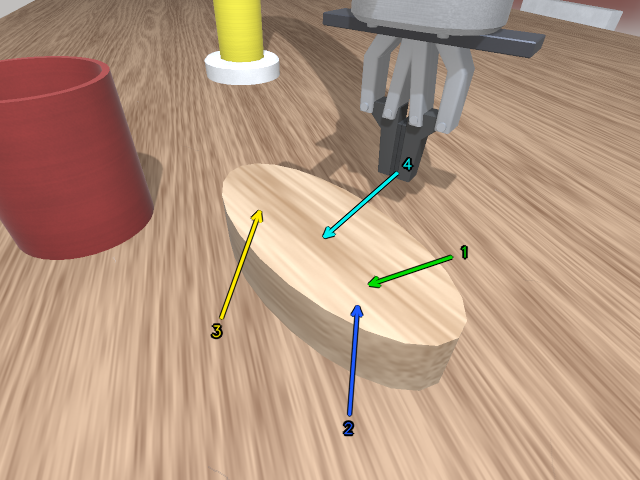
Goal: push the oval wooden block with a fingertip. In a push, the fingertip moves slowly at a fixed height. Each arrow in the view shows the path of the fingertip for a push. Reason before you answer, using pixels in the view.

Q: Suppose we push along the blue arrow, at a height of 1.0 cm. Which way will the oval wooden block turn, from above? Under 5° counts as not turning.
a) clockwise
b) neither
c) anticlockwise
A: Center of mass: (320, 253)
Path: (349, 414) to (357, 307)
Looking along the push, its line passes 2.0 cm right of the center of mass.
Pushing on the right turns it counterclockwise.
Answer: c
